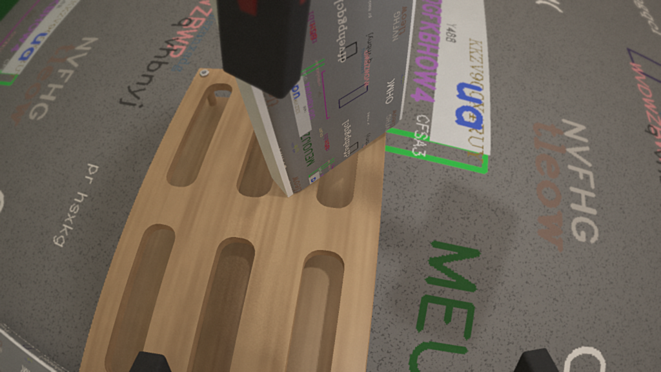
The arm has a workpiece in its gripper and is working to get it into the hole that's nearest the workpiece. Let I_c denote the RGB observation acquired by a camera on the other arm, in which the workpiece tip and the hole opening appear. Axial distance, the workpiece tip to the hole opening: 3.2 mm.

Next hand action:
Tilt the workpiece's rear end 5° right and 3° away from the camera, pivoting on its tip. Twist it 44° counterclockwise, as seen from its rear end. Shift the workpiece 3.6 mm away from the camera. Then slide it straight in.
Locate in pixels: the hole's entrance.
x=342, y=144
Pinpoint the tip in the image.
x=340, y=145
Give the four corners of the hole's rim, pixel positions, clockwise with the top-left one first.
x=334, y=92, x=364, y=96, x=351, y=210, x=313, y=205
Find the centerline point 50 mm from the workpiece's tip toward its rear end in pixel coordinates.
x=334, y=55
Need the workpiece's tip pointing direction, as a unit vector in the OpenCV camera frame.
[0.06, 0.50, 0.86]
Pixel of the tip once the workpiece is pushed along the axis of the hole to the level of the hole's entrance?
x=340, y=150
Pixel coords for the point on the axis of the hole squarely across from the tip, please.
x=342, y=139
